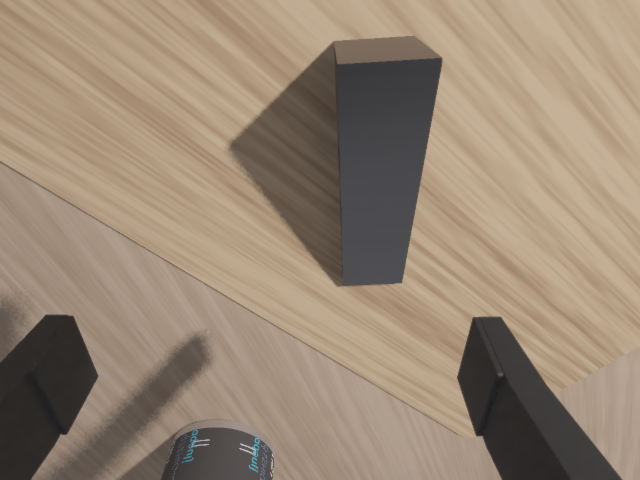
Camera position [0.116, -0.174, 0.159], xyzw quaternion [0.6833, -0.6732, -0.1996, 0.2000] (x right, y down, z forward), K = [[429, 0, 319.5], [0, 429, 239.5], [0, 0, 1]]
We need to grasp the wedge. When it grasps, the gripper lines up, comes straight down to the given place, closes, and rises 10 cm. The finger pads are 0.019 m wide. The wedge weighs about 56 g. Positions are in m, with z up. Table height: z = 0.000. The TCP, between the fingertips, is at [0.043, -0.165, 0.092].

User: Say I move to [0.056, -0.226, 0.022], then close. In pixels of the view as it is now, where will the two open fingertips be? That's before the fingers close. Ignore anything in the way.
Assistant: [347, 171] and [591, 172]

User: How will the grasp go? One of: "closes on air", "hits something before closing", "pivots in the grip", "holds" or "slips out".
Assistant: hits something before closing

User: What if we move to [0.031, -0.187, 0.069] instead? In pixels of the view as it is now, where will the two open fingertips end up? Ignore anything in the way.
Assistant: [217, 318] and [513, 319]

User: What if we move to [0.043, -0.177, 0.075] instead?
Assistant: [166, 299] and [494, 301]

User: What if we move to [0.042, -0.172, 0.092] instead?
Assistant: [123, 352] and [496, 353]

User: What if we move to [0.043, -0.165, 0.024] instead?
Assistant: [174, 204] and [410, 204]

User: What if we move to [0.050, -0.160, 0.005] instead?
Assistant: [173, 167] and [392, 167]

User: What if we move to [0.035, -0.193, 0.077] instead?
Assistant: [232, 329] and [551, 331]

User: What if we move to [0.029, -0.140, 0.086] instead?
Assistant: [16, 367] and [349, 368]
